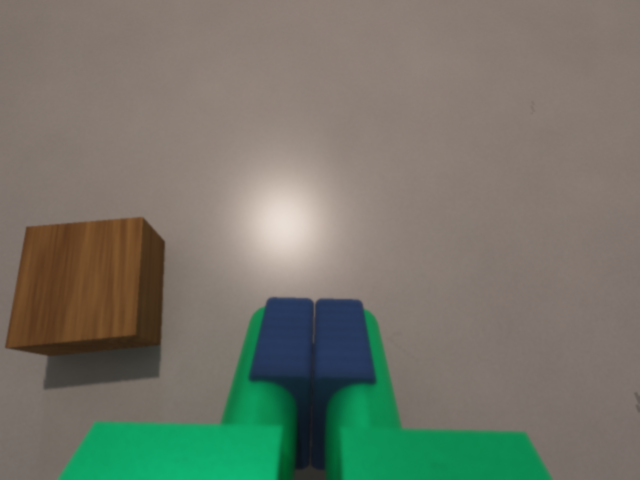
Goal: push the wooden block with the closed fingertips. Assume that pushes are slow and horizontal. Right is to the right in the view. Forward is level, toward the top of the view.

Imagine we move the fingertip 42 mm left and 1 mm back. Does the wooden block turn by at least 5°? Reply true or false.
true
